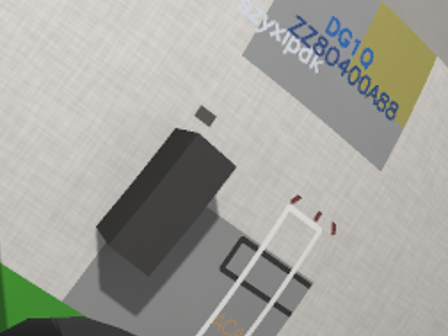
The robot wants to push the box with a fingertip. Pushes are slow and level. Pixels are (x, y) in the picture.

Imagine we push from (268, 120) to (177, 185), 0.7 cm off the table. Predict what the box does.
It slides along with almost no turn.
